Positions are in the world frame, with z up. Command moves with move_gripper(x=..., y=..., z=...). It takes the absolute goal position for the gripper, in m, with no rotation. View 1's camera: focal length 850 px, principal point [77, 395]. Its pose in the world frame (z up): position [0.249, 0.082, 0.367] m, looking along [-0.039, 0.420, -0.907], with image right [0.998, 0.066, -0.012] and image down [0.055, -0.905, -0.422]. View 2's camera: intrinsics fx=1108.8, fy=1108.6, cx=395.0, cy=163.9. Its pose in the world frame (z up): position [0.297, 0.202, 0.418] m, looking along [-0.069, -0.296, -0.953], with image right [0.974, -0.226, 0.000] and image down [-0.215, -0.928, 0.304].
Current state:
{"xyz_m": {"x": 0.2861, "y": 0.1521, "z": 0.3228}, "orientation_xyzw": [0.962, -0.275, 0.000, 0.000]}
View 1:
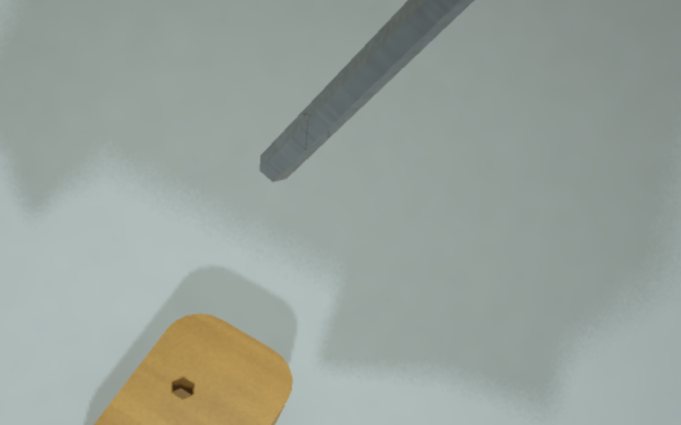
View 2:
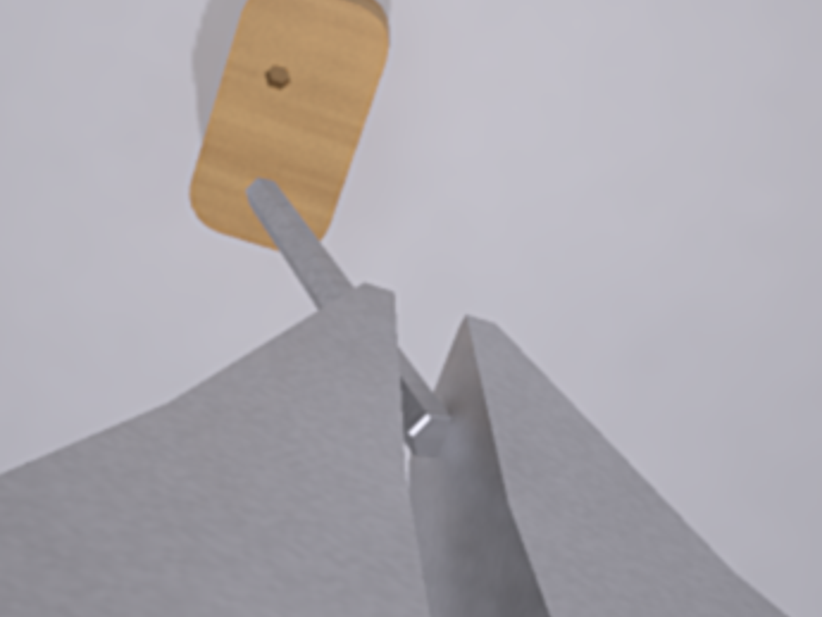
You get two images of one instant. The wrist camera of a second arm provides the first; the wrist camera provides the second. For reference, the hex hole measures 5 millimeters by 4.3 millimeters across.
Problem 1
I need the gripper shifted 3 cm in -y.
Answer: move_gripper(x=0.2861, y=0.1221, z=0.3228)
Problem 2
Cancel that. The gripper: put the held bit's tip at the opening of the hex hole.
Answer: move_gripper(x=0.2813, y=0.1527, z=0.2536)
